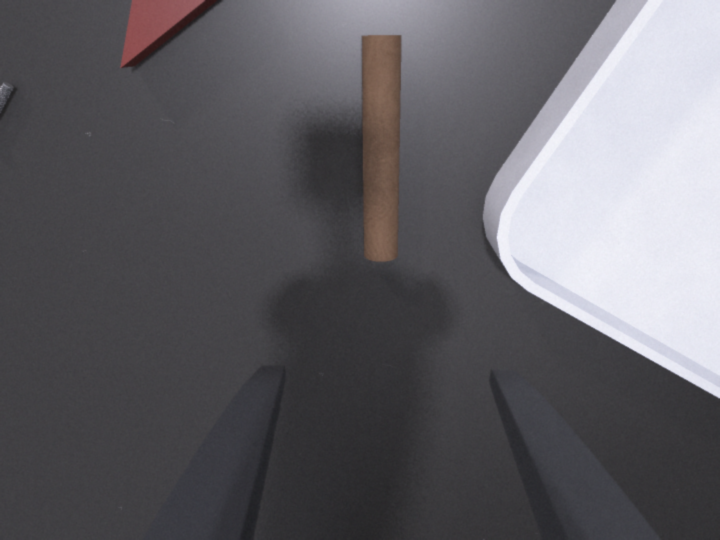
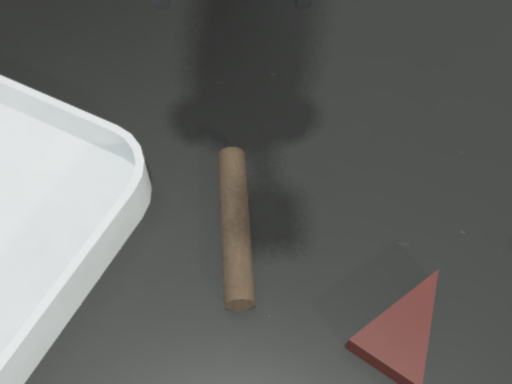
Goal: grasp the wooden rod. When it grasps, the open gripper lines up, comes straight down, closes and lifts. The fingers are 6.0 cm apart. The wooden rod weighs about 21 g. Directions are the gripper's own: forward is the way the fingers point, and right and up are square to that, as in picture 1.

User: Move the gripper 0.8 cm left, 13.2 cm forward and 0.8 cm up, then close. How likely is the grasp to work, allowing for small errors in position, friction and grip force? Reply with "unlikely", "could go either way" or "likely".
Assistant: unlikely

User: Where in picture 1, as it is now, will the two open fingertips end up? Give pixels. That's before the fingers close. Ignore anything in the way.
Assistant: (303, 210) and (419, 213)

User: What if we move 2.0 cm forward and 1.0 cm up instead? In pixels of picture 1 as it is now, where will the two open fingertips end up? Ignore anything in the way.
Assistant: (292, 308) and (479, 312)

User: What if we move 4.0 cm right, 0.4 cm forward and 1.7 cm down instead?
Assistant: (417, 410) and (608, 413)
